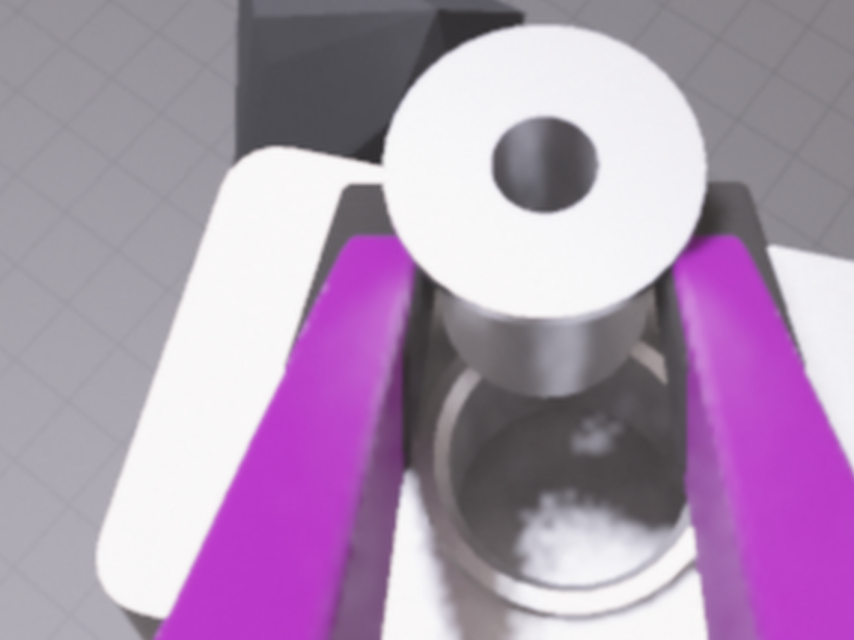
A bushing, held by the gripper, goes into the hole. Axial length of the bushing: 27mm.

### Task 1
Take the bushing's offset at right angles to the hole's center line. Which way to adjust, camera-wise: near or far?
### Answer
Near.
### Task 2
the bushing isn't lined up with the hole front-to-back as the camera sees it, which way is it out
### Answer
back, away from the camera
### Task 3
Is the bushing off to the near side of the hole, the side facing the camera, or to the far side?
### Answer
far
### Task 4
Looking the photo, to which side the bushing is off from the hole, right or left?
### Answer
Left
